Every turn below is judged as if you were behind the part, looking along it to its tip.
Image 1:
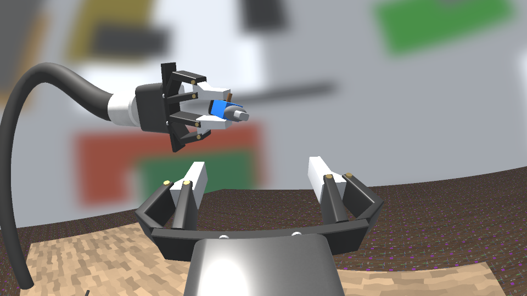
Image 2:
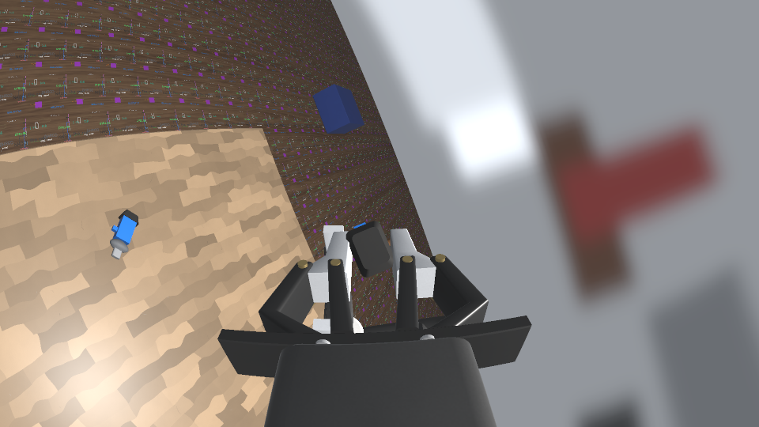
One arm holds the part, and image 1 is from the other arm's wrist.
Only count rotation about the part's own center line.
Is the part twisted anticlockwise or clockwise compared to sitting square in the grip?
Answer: anticlockwise
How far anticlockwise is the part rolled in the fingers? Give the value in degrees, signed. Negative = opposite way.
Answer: 21
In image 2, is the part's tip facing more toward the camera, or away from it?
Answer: away
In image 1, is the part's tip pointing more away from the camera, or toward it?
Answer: toward
